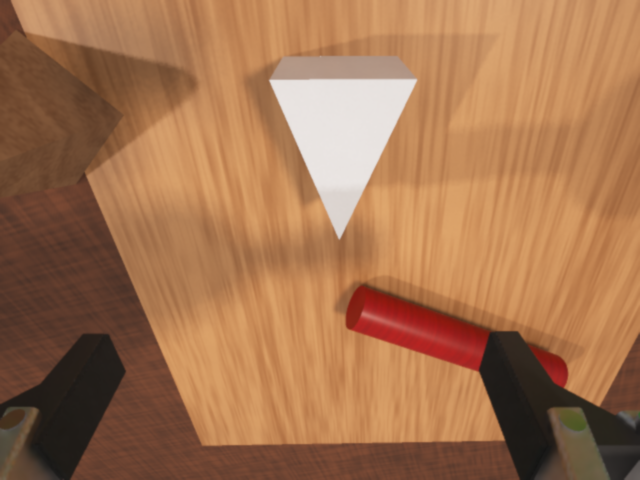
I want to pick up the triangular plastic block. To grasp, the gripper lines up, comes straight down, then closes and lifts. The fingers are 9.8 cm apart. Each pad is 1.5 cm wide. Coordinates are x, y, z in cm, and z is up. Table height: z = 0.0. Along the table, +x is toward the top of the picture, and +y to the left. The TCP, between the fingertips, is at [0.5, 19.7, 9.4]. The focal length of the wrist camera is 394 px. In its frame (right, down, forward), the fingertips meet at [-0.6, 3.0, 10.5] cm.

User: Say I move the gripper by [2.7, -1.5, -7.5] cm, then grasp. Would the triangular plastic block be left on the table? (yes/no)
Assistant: no

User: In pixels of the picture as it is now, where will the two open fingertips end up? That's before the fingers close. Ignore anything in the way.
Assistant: [222, 155] and [475, 150]

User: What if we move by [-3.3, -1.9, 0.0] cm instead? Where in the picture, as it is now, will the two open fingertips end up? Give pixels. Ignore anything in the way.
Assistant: [206, 423] and [520, 423]

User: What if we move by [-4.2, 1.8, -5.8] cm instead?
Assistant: [163, 314] and [379, 312]

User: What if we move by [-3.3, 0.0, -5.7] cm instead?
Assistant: [197, 300] and [423, 298]
